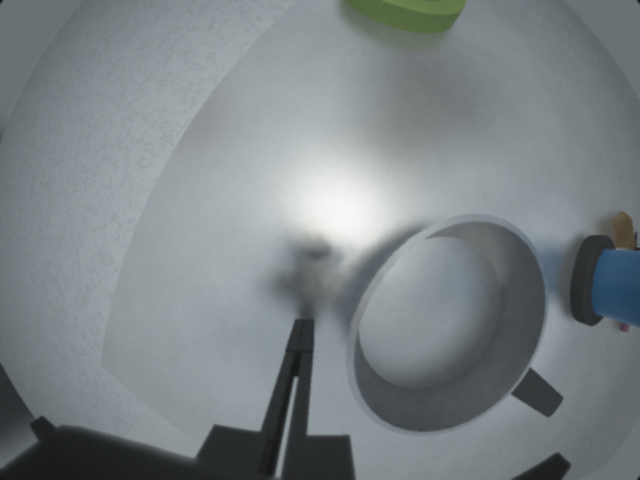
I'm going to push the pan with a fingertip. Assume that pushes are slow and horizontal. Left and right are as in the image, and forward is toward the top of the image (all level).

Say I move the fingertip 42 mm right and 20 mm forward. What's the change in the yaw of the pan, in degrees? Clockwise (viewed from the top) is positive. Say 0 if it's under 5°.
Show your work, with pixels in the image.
The push goes from [304, 330] to [379, 295].
In the image, it goes mostly right.
The center of mass is at [454, 331]. Projected to the push's height, it's at [448, 326].
The push's line passes above the center of mass.
Pushing right, above the center of mass, turns it clockwise.
Answer: 12
